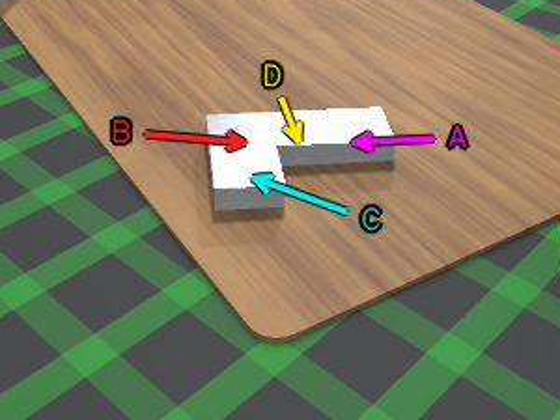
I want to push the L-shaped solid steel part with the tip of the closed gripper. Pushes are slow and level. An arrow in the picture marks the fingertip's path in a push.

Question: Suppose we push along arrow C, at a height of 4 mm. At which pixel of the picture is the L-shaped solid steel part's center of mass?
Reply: (285, 147)

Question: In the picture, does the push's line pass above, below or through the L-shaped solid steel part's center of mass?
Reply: Below it

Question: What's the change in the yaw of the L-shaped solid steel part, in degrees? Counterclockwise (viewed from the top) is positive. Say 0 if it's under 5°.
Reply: -31
